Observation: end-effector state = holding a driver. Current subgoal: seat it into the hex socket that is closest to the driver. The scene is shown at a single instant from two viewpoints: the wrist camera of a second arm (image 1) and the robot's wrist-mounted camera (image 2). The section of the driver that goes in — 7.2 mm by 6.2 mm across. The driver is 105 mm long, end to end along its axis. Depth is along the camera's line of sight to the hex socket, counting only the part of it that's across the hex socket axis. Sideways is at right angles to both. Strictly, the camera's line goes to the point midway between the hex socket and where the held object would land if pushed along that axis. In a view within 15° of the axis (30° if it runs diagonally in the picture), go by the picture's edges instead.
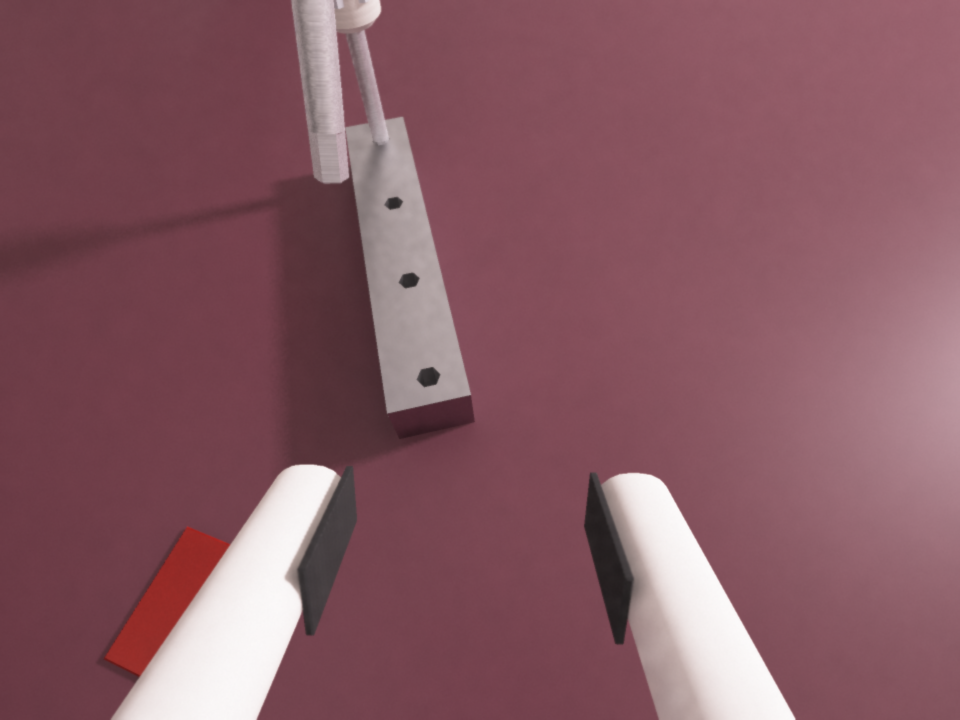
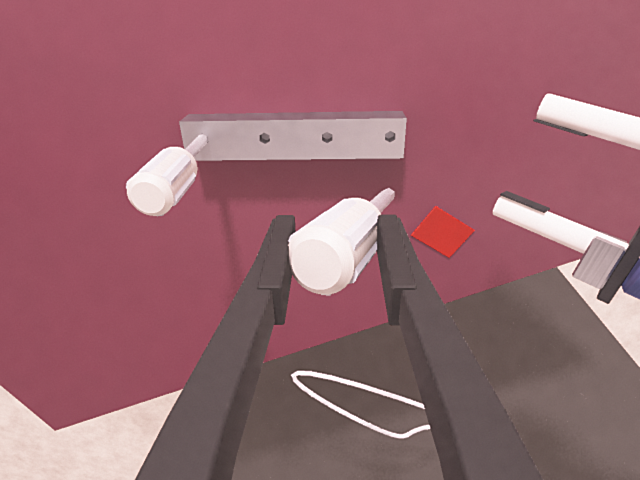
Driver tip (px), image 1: [331, 179]
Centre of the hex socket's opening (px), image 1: [428, 376]
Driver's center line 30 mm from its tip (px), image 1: [313, 9]
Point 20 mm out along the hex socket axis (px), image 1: [419, 343]
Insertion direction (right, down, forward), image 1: [0.05, 0.51, 0.86]
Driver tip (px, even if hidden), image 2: [388, 194]
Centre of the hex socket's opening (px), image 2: [390, 136]
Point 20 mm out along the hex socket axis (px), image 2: [393, 145]
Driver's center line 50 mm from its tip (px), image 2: [363, 218]
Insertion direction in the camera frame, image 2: [0.03, -0.50, 0.87]
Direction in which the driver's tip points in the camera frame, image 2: [0.36, -0.30, 0.89]
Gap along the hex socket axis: 74.3 mm
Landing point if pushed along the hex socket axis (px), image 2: [376, 150]
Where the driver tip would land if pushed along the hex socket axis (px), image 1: [397, 361]

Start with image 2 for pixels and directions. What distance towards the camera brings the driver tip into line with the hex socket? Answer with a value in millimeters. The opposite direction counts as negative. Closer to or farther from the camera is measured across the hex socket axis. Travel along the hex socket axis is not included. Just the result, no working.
5.5

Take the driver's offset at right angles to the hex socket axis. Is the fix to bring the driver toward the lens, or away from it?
Toward the lens, 5.5 mm.

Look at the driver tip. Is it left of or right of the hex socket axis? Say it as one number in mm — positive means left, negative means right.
11.3

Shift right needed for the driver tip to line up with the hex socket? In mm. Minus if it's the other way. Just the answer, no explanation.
11.3

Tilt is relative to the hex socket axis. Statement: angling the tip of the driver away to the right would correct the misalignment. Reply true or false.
false

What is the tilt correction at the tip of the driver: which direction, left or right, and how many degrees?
Left, 14°

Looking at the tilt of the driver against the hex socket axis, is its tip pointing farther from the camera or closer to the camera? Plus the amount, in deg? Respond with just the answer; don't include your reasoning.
Farther, 17°

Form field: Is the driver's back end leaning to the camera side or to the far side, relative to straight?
The back end leans 17° to the camera side.

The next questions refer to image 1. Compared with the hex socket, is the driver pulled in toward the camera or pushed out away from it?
Pushed out

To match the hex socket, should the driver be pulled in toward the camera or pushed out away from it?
Pulled in
